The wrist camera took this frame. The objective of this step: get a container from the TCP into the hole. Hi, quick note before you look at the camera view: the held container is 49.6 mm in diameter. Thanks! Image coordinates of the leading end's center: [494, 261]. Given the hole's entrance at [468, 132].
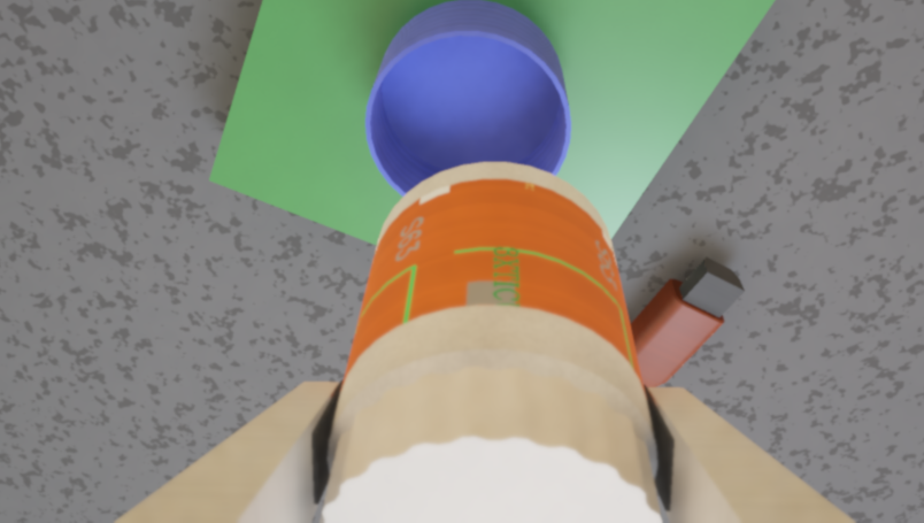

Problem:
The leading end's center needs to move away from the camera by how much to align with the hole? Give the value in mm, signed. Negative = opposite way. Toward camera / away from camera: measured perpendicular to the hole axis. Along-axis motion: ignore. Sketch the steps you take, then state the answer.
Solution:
Leading end at [494, 261], hole at [468, 132]
Gap along the axis ≈ 49.4 mm
Pushed straight in, it lands at [495, 154]
Its miss has a component of 20.7 px farther from the camera
Scale that way ≈ 3.43 px/mm
Offset = 20.7 / 3.43 = 6.0 mm
Final answer: -6.0
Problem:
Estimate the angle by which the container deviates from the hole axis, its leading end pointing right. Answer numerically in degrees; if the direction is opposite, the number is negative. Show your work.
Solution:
Leading end at [494, 261]
50 mm back along its center line: [492, 446]
If it were straight, that would be at [492, 446]
The difference has a component of 0.1 px left
At about 6.37 px/mm, that's 0.1 / 6.37 = 0.0 mm
Its back end leans asin(0.0 / 50) = 0° that way
Final answer: 0
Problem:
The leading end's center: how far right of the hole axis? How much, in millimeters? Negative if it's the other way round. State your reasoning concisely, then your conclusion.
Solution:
Leading end at [494, 261], hole at [468, 132]
Gap along the axis ≈ 49.4 mm
Pushed straight in, it lands at [495, 154]
Its miss has a component of 28.7 px right
Scale that way ≈ 3.79 px/mm
Offset = 28.7 / 3.79 = 7.6 mm
Final answer: +7.6
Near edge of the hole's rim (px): [471, 35]
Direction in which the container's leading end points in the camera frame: [0.02, -0.56, 0.83]
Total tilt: 0°
